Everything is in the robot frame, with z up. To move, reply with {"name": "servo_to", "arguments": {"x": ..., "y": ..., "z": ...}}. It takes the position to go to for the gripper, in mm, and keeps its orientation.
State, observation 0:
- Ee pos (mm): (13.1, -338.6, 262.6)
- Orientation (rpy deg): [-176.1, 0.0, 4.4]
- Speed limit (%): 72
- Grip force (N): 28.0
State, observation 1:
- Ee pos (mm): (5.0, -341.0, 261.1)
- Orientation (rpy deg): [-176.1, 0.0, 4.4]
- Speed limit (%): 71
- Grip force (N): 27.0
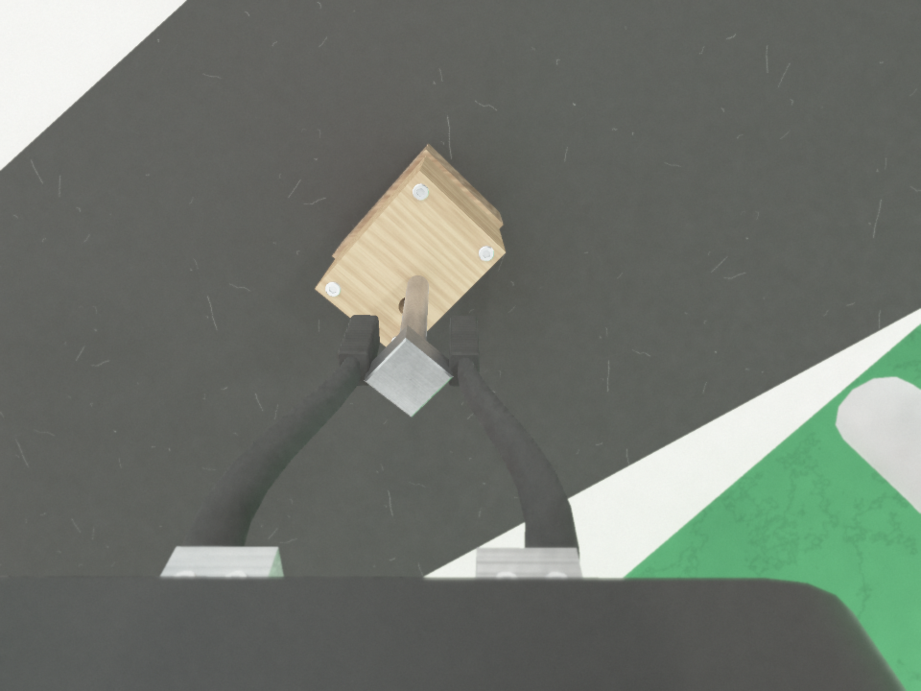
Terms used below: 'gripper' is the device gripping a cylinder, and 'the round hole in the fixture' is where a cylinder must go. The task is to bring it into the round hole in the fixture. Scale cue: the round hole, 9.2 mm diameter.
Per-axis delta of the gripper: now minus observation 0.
(-8.1, -2.4, -1.5)
